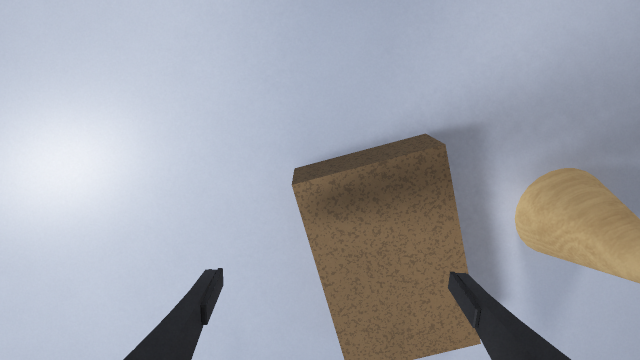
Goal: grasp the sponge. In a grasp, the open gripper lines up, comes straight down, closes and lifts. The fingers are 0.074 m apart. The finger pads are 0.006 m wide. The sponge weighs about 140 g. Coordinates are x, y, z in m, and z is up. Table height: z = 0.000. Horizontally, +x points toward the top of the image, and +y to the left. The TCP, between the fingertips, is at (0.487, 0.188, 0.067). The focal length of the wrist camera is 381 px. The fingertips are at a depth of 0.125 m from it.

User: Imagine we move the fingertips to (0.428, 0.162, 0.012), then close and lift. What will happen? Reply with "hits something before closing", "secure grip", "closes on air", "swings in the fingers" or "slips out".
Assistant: hits something before closing

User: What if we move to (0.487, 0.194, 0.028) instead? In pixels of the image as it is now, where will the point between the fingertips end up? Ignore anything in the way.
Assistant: (318, 230)

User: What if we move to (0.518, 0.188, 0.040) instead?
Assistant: (333, 165)
